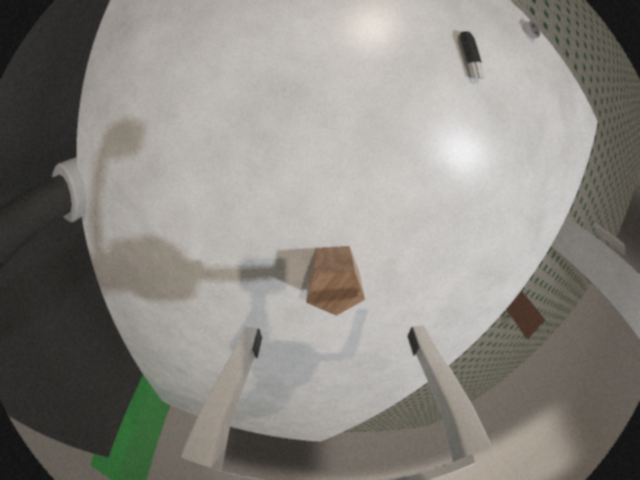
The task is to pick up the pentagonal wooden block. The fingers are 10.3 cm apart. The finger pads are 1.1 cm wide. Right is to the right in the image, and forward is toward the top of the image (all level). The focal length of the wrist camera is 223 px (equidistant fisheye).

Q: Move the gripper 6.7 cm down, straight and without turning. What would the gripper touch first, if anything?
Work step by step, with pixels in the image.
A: Path of the gripper's tip: [336, 335] to [333, 275]
Height above the table: 9.2 cm to 2.5 cm
Nothing is in the way.
Answer: Nothing
